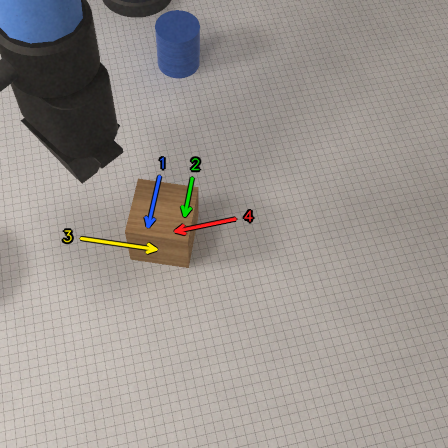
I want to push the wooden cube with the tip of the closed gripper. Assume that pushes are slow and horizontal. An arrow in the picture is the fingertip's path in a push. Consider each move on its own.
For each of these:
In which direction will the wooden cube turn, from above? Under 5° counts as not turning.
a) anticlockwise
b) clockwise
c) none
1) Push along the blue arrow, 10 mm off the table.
a
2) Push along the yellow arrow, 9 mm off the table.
a
